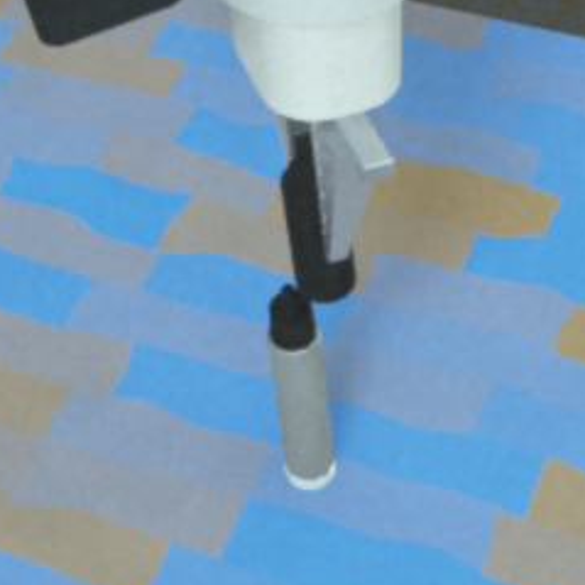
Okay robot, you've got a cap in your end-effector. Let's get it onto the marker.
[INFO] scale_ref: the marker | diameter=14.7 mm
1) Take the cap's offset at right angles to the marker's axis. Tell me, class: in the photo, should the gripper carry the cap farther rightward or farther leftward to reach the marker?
It should carry it farther leftward.
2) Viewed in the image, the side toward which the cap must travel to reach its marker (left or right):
Left
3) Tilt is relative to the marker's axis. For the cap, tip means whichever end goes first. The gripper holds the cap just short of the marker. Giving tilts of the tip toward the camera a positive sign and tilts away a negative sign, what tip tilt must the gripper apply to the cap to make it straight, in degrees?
-2.4°
